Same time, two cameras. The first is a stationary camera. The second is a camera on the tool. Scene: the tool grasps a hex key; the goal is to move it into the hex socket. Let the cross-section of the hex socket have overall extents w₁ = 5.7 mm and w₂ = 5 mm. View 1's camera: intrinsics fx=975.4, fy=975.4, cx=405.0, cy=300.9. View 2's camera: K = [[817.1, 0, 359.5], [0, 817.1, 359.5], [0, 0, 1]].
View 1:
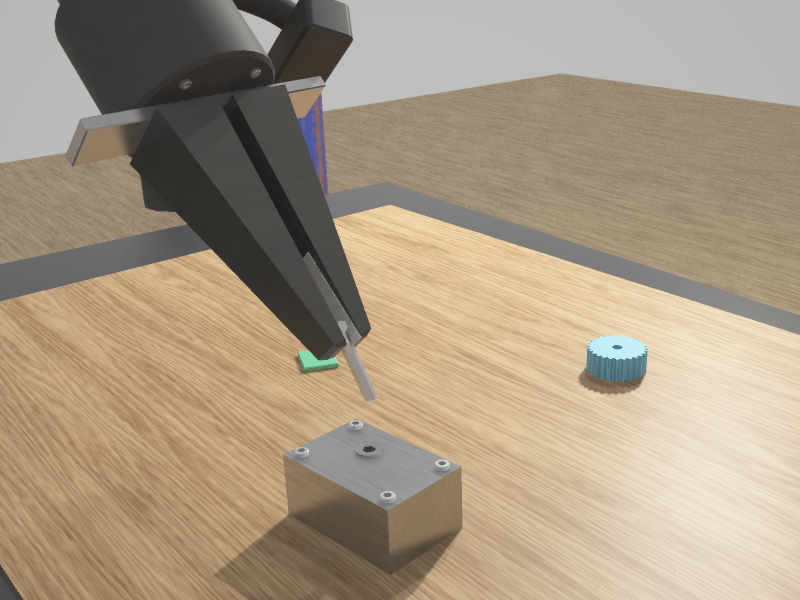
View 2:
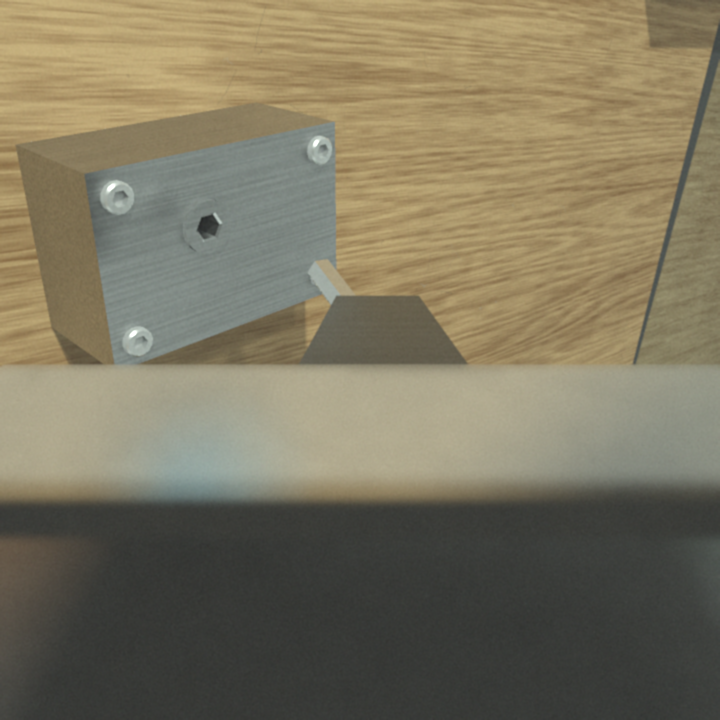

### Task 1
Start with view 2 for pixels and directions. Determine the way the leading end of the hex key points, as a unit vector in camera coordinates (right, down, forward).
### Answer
[-0.42, -0.59, 0.68]
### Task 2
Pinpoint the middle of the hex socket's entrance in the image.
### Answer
(209, 227)
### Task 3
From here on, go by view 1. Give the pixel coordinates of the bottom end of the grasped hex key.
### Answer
(371, 399)
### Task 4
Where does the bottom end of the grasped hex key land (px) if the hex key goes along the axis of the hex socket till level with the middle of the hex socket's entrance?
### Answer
(374, 457)
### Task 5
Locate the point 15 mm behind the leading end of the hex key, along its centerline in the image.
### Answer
(356, 366)
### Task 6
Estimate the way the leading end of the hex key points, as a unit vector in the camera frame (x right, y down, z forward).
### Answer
[0.39, 0.88, 0.26]
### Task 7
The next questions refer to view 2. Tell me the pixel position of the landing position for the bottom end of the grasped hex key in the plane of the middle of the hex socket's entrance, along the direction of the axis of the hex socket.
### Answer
(237, 235)
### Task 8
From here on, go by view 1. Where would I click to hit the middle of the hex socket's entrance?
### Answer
(368, 448)
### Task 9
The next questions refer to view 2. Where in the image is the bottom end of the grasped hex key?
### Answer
(319, 269)
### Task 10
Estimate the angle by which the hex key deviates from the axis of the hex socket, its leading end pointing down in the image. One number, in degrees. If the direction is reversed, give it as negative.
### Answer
-19
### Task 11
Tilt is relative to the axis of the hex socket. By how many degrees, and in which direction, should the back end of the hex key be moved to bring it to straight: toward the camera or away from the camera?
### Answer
10°, away from the camera
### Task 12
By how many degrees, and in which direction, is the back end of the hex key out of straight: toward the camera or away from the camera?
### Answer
10°, toward the camera
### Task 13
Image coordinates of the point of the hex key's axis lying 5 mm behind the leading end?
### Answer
(329, 282)
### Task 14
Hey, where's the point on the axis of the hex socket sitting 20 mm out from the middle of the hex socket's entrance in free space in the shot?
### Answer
(269, 252)
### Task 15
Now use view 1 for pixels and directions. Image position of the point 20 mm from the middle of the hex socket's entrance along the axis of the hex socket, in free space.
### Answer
(366, 405)
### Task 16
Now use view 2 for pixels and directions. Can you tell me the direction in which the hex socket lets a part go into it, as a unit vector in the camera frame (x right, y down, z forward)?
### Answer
[-0.70, -0.35, 0.63]
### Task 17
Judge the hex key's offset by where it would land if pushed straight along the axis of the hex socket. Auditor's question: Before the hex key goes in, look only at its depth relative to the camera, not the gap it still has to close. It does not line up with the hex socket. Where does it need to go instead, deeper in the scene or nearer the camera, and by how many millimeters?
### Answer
Nearer the camera, 7.9 mm
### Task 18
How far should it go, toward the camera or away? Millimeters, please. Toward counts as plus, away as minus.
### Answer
+7.9 mm
